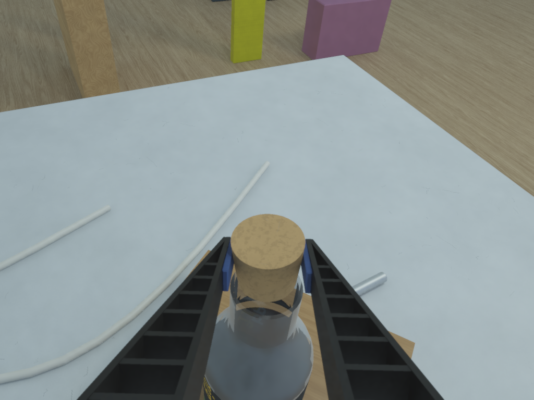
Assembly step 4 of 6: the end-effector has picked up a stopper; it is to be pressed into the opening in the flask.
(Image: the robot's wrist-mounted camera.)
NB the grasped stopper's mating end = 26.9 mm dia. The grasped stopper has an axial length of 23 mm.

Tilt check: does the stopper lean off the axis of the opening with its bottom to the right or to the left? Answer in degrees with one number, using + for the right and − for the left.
+4
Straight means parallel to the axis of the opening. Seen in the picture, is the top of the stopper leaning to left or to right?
left
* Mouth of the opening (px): (266, 286)
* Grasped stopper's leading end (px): (267, 277)
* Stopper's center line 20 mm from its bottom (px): (267, 245)
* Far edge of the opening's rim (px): (270, 261)
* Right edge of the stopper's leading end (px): (296, 279)
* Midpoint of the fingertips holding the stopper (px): (267, 246)
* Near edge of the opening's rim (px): (263, 315)
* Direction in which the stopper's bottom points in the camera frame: [-0.01, 0.74, 0.67]
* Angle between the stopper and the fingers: 64°
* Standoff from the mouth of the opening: 5.5 mm
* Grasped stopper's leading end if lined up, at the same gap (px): (267, 279)
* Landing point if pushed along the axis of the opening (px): (266, 284)
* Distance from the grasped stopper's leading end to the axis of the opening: 1.1 mm
